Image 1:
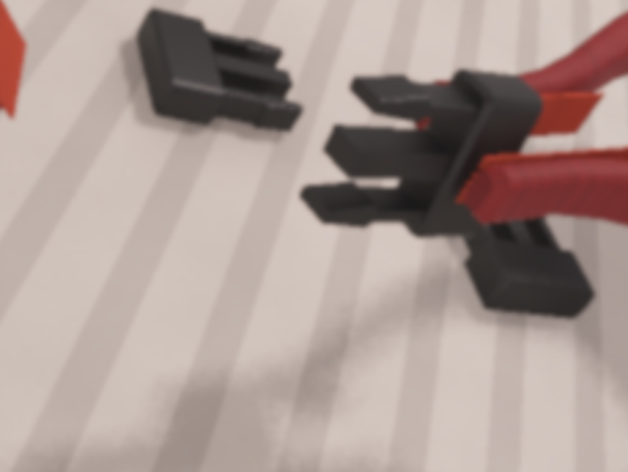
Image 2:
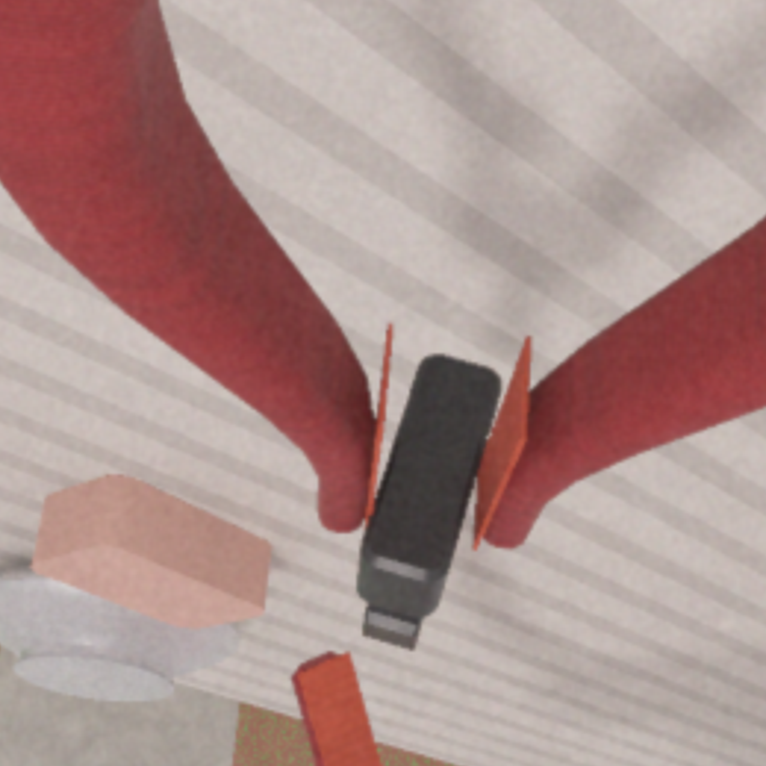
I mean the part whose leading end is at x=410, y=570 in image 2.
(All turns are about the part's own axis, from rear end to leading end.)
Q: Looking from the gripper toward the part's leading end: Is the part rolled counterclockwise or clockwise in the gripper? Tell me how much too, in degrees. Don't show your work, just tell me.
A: clockwise, 12°
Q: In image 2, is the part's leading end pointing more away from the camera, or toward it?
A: away
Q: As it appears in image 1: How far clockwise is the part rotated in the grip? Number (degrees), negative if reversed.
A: -12
